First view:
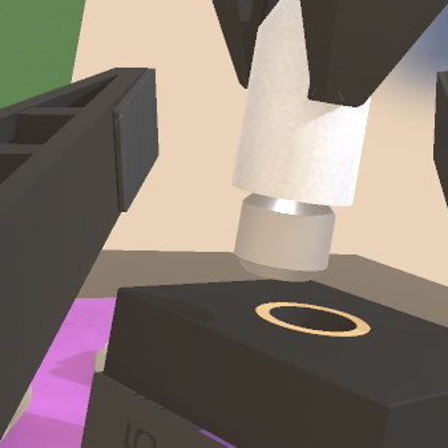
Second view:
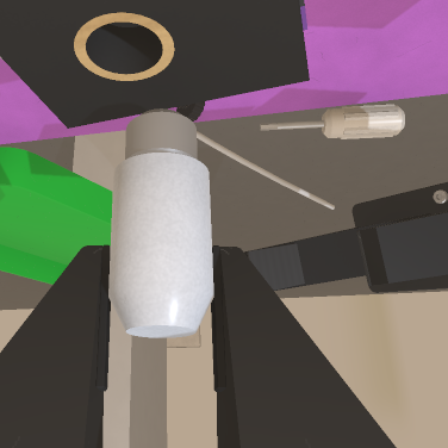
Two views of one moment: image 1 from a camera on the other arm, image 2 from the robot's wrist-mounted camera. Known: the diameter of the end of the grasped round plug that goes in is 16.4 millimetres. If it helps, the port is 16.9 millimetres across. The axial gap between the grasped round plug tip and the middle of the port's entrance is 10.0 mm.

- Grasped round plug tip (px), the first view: [278, 273]
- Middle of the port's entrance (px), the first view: [313, 318]
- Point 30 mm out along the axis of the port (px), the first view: [340, 162]
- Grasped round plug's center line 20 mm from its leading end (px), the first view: [297, 159]
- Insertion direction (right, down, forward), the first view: [-0.17, 0.99, -0.02]
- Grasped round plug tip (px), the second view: [161, 122]
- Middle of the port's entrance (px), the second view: [124, 49]
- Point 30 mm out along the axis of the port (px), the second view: [119, 171]
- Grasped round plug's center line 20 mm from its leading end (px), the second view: [161, 200]
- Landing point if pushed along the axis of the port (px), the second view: [161, 87]
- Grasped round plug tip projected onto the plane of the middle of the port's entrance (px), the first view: [268, 330]
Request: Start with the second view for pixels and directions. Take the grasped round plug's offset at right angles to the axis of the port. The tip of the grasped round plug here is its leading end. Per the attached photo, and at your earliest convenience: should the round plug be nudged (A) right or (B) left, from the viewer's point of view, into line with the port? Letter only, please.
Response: B
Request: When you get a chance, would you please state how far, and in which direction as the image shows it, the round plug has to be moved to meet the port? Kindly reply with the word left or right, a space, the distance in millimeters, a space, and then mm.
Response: left 8.6 mm
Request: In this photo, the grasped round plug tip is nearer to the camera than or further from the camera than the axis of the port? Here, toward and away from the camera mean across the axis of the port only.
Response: Further
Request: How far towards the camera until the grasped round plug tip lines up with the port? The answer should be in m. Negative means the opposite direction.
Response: +0.0132
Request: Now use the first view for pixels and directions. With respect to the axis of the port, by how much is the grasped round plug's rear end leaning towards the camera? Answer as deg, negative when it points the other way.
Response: 0
